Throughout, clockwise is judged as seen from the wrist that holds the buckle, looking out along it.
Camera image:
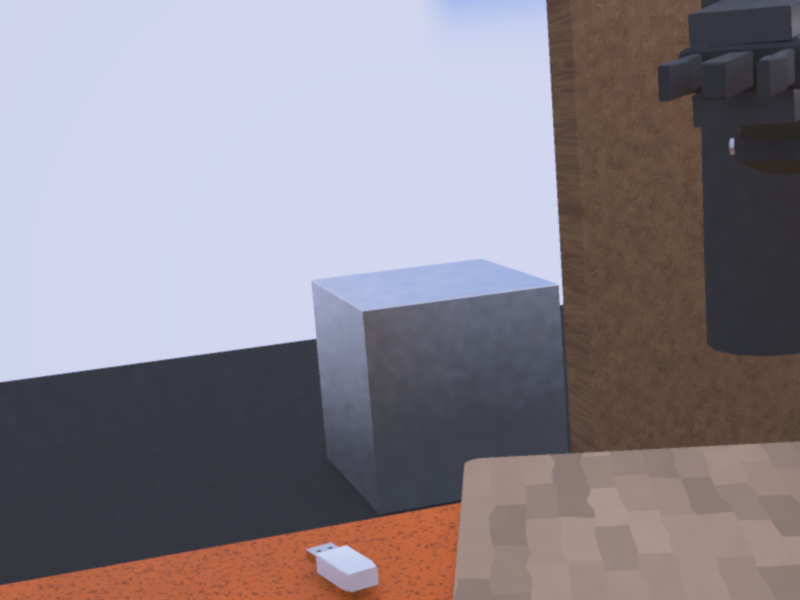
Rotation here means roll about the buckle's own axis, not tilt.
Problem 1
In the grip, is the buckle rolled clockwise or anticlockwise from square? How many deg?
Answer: anticlockwise, 1°
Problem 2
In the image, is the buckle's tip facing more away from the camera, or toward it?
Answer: toward
